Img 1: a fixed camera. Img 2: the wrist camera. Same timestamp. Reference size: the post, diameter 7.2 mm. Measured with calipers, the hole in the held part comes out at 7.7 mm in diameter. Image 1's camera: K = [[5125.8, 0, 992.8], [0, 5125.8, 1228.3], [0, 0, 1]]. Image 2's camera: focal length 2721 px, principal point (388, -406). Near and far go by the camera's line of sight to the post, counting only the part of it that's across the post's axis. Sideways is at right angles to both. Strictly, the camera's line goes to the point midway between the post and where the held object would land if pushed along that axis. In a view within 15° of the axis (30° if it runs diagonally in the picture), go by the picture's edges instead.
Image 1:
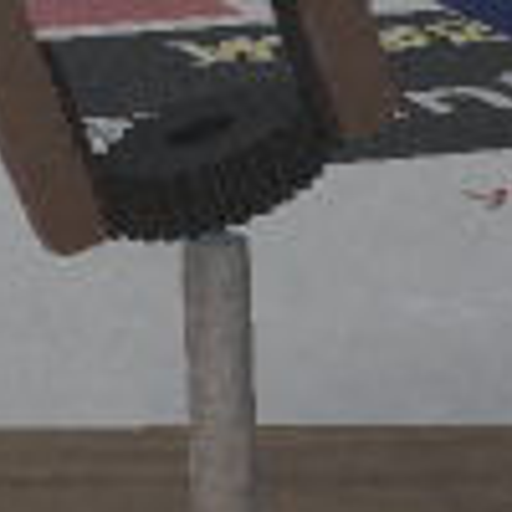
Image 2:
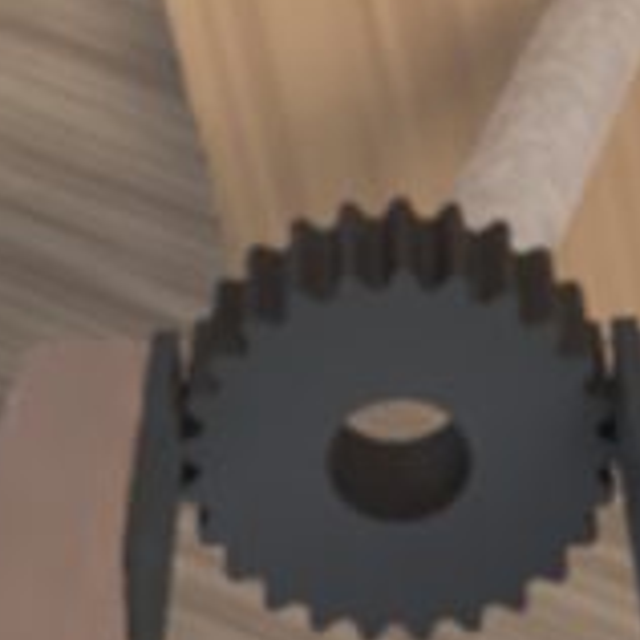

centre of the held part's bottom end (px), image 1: (224, 192)
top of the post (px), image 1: (214, 238)
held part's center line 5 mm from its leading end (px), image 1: (207, 149)
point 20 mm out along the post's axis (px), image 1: (207, 50)
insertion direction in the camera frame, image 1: [-0.02, 0.91, 0.41]
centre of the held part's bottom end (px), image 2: (396, 381)
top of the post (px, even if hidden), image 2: (440, 349)
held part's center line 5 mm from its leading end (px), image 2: (398, 437)
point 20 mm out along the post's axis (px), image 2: (324, 585)
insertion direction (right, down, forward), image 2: [0.31, -0.36, 0.88]
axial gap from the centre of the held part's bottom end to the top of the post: 5 mm
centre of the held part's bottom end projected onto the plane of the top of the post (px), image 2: (424, 326)
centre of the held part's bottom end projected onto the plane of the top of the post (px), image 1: (226, 240)

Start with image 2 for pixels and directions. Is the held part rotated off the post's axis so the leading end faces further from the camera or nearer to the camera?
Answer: further

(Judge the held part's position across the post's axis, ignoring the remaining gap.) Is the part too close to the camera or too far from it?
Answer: Too close

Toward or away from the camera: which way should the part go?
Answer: Away from the camera

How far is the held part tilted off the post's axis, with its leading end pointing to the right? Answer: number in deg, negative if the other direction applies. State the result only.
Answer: -16

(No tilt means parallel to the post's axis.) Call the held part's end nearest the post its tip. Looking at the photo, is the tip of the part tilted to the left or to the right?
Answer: To the left.

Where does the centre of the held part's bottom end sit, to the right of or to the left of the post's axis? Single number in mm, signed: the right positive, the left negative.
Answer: -1

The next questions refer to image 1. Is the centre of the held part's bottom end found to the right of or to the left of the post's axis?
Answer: right

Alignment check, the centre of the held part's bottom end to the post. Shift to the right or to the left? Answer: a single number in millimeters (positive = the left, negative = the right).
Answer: 1
